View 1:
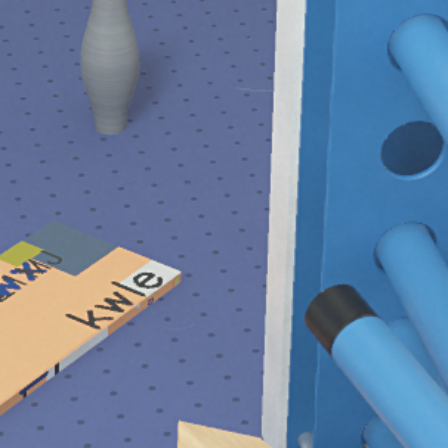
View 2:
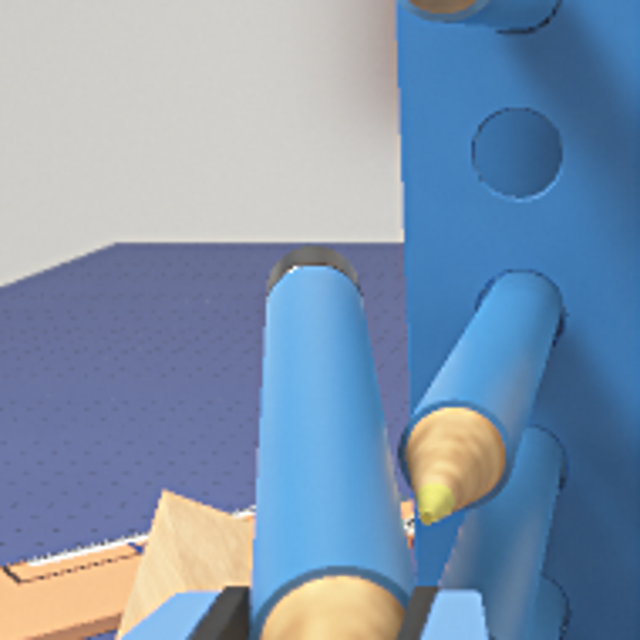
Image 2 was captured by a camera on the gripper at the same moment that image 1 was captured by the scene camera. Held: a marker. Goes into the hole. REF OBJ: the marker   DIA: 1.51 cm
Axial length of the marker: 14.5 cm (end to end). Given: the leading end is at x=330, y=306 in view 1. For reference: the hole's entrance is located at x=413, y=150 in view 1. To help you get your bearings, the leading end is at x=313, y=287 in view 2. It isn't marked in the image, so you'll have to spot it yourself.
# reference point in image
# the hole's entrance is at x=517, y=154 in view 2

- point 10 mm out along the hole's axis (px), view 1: x=425, y=170
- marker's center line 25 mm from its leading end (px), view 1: x=381, y=367
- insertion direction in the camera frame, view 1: [-0.40, -0.50, 0.77]
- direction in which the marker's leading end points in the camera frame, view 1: [-0.59, -0.54, 0.60]
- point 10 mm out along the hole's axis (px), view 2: x=512, y=159
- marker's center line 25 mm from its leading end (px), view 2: x=316, y=330
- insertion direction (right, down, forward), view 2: [0.00, -0.20, 0.98]
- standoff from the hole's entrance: 37 mm
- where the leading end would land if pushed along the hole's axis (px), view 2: x=359, y=254
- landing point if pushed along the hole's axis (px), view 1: x=292, y=226

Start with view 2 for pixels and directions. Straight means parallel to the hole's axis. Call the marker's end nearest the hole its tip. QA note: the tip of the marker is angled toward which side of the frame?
Left

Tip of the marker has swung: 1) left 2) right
1

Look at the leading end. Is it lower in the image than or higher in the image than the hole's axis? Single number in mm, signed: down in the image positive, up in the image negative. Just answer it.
19

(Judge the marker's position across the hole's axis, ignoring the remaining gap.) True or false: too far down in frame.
True

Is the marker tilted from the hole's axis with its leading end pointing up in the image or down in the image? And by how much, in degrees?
5° up

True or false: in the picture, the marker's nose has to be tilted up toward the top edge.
False

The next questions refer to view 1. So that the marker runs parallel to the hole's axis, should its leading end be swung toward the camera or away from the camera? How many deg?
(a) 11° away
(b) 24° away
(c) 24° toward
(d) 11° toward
a

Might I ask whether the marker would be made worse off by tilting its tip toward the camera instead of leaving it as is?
Yes
